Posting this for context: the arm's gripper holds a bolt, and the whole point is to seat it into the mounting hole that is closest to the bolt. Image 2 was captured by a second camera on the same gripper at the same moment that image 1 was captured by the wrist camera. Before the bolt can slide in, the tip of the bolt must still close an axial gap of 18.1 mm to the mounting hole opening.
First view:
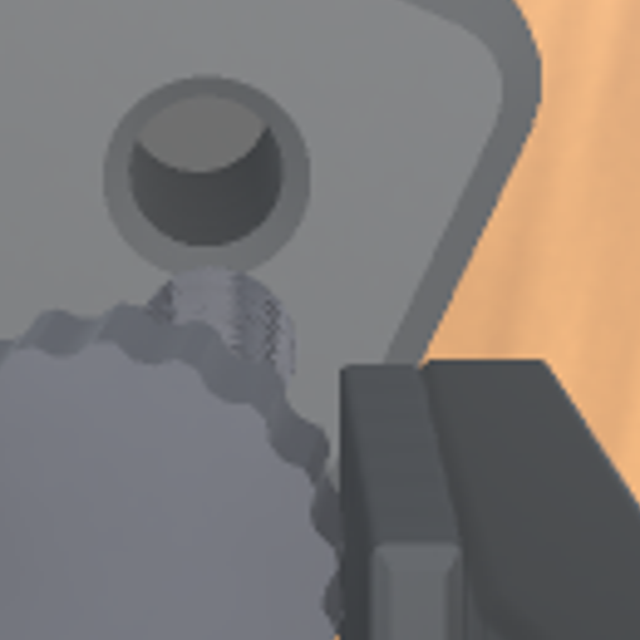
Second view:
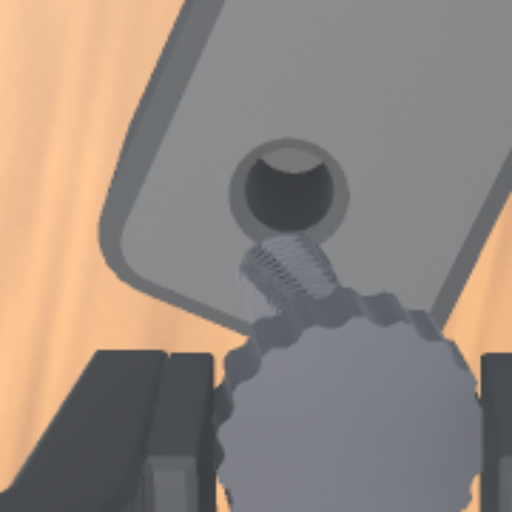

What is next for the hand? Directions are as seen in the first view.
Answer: Tilt the bolt's rear end 10° right, pivoting on its tip. Move the bolt 1.5 mm toward the top of the picture. Then slide it straight in.
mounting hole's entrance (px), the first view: (206, 178)
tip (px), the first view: (217, 343)
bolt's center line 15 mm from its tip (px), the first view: (147, 479)
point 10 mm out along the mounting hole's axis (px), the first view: (214, 243)
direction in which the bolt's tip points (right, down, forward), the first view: [0.21, -0.12, 0.97]
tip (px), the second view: (283, 274)
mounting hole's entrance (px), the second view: (288, 195)
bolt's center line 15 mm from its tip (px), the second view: (325, 376)
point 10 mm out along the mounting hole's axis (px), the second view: (285, 248)
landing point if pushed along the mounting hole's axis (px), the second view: (290, 176)
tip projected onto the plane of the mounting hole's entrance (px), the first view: (203, 213)

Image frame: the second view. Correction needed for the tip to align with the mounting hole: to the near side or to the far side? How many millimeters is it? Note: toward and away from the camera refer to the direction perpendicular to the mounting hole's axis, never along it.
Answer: 1.5 mm to the far side

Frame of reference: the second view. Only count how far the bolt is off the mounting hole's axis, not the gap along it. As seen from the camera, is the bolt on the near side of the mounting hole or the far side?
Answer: near
